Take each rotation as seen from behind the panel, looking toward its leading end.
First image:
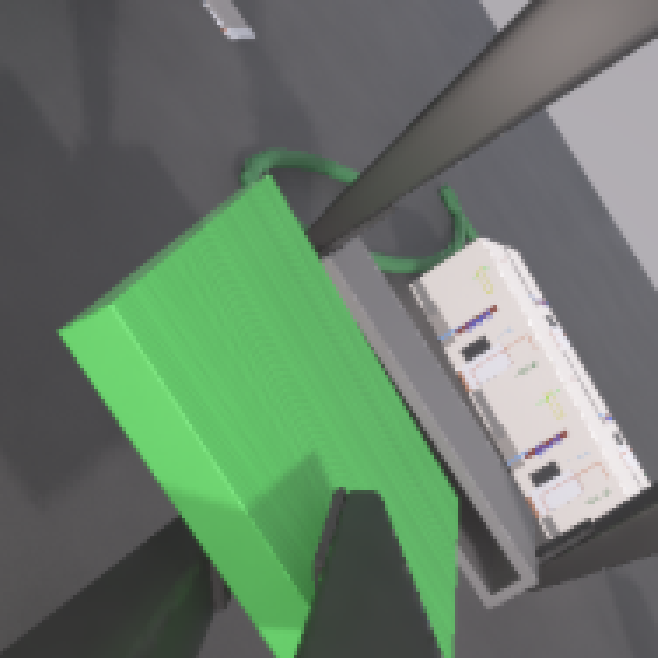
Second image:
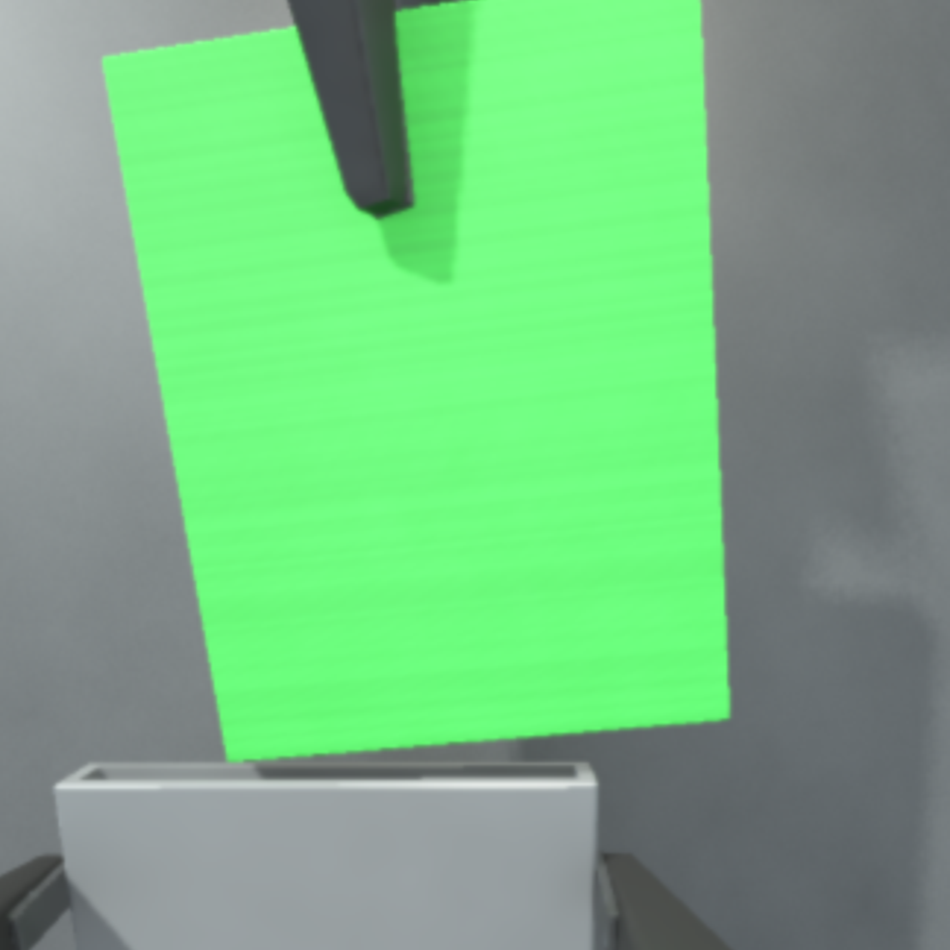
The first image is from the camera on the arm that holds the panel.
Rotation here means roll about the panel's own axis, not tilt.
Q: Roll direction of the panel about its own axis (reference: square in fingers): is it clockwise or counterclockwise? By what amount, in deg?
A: Counterclockwise, 27°
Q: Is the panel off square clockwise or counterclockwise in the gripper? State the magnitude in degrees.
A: Counterclockwise, 27°
